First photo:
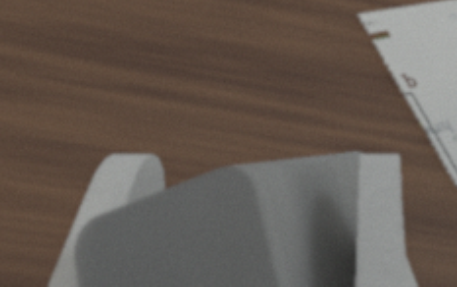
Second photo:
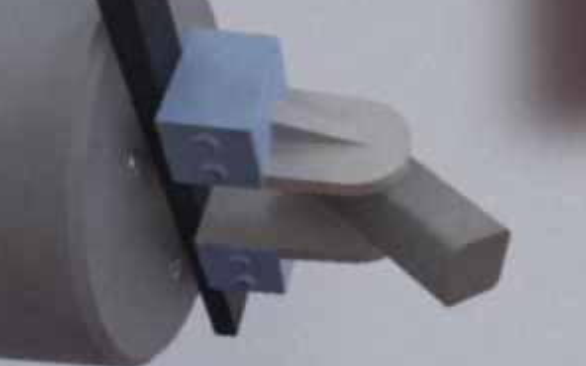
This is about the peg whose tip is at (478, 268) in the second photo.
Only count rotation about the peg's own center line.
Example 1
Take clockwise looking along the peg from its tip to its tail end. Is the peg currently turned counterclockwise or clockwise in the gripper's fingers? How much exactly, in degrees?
19° clockwise
